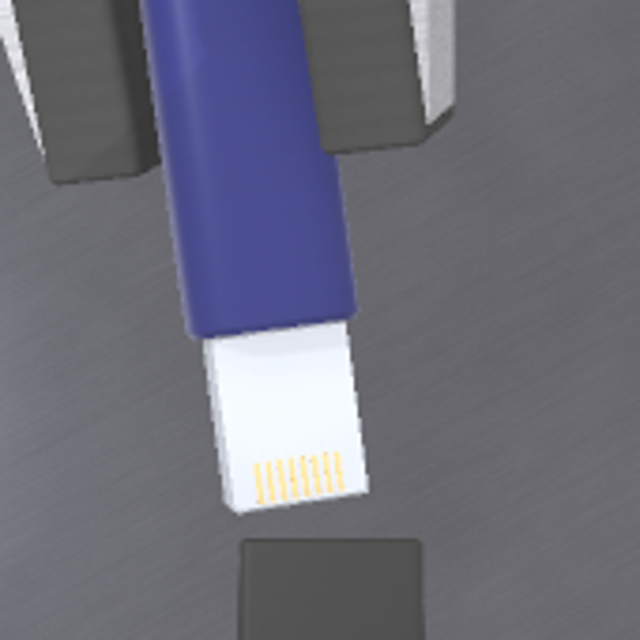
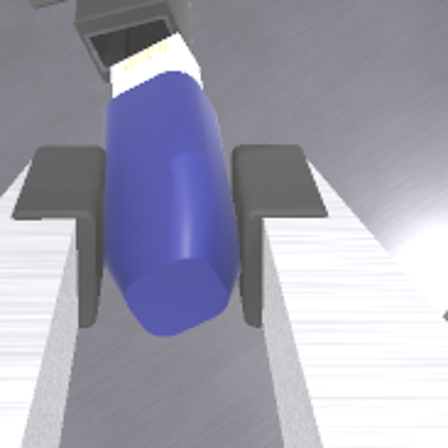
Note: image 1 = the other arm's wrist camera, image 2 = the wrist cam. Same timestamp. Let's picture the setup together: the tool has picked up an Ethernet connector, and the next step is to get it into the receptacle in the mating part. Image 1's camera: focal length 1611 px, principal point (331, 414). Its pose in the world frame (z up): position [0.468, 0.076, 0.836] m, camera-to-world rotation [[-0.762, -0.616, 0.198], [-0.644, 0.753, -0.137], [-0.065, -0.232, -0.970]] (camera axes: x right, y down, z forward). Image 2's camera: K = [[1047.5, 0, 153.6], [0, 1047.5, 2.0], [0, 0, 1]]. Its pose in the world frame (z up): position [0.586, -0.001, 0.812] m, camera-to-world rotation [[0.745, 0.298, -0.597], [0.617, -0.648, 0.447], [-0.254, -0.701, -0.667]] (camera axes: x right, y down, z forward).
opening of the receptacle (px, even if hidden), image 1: (331, 547)
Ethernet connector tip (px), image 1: (296, 500)
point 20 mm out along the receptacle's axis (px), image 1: (331, 320)
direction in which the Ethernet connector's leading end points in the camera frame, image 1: [0.13, 0.99, 0.07]
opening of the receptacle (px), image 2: (133, 44)
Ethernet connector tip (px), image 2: (155, 65)
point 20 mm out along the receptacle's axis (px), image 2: (131, 140)
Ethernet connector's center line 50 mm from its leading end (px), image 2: (175, 280)
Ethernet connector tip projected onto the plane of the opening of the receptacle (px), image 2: (155, 46)
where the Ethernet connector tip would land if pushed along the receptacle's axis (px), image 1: (295, 549)

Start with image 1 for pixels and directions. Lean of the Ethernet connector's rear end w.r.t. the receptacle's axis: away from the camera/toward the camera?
toward

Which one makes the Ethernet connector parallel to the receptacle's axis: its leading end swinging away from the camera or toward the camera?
toward

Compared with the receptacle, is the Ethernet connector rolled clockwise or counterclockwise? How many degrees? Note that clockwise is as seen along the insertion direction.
counterclockwise, 10°

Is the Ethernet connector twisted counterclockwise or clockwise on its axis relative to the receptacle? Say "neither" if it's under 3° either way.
counterclockwise

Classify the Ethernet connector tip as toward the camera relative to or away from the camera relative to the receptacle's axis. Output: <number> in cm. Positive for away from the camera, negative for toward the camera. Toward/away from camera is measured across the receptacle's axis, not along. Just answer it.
+0.15

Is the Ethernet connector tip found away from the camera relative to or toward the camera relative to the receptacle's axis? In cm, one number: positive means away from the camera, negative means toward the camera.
+0.15

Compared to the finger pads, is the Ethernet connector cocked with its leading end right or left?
right

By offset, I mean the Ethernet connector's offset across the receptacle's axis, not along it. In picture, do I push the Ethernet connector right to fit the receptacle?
Yes

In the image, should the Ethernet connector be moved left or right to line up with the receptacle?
Right

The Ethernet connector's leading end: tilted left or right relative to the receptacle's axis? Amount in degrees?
right, 8°

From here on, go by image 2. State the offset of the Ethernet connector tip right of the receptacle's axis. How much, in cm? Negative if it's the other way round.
+0.34

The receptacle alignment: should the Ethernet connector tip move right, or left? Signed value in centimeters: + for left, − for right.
+0.34

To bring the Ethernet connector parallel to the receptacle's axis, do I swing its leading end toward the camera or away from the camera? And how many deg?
toward, 16°

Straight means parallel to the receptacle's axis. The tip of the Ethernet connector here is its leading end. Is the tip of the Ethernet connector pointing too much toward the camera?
No

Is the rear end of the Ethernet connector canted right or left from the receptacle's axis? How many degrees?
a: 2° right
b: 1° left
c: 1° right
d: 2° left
a
